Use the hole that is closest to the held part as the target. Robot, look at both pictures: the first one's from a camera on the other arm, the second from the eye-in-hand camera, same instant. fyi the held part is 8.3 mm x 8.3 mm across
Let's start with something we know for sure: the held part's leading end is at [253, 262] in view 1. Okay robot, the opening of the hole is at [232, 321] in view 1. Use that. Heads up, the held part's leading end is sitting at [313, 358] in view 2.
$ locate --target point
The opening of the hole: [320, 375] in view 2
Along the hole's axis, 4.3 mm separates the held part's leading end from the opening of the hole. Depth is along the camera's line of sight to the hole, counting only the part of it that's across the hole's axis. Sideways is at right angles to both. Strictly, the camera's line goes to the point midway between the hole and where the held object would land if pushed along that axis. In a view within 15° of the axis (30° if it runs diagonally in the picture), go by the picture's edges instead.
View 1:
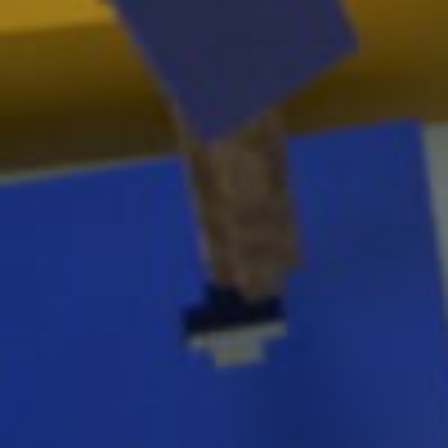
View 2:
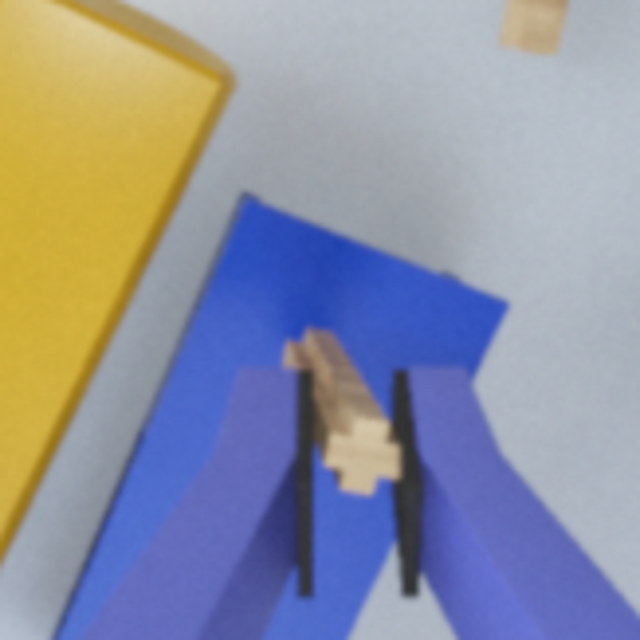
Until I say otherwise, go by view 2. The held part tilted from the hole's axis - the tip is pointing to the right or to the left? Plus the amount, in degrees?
left, 3°
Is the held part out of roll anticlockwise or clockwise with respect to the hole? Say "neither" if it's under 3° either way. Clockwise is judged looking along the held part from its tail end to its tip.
anticlockwise
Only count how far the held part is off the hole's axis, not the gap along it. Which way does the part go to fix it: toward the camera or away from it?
Away from the camera, 4 mm.
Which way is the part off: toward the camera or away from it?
Toward the camera, 4 mm.
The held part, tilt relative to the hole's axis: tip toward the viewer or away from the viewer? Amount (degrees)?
away, 7°
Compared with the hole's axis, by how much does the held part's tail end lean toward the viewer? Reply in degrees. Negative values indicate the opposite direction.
7
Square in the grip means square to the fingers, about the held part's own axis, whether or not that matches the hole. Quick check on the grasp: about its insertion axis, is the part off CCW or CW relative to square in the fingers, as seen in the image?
CW
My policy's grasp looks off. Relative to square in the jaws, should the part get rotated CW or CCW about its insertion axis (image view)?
CCW
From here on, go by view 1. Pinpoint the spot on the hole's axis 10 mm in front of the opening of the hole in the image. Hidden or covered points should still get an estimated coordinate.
[206, 258]
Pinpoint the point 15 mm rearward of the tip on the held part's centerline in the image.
[234, 152]
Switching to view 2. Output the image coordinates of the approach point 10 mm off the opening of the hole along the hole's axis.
[328, 400]
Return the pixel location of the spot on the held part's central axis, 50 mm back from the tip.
[363, 453]
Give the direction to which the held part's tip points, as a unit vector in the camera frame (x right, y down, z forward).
[-0.10, -0.21, 0.97]
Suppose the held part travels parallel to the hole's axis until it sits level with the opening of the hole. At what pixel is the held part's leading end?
[310, 348]
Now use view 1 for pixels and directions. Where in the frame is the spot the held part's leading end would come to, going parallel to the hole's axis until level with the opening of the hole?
[264, 288]
